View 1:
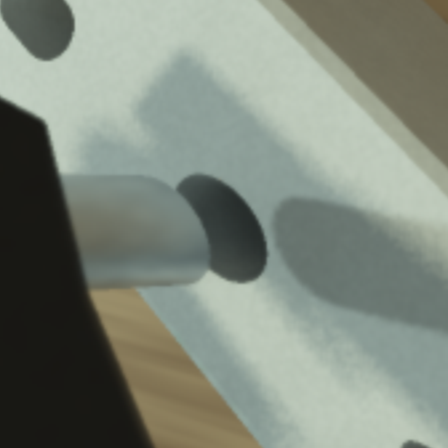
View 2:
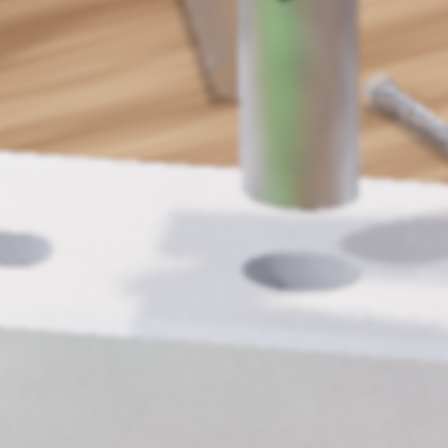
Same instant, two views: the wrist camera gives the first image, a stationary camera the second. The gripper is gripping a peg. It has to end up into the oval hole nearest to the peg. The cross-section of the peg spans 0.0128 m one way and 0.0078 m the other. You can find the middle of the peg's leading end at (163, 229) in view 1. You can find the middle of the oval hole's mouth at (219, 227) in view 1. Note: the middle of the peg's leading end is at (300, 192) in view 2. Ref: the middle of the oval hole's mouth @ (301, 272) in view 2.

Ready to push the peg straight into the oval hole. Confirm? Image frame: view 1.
Yes. It's lined up and straight, so push it straight in.
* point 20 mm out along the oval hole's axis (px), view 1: (104, 230)
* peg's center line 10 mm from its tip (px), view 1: (103, 230)
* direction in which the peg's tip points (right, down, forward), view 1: [0.68, 0.07, 0.73]
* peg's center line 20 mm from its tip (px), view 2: (298, 30)
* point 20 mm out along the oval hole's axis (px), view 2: (299, 113)
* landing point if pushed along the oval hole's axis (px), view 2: (301, 272)
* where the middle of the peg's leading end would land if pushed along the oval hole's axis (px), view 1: (219, 228)
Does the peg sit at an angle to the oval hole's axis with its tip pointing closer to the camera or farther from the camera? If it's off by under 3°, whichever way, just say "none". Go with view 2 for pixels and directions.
none
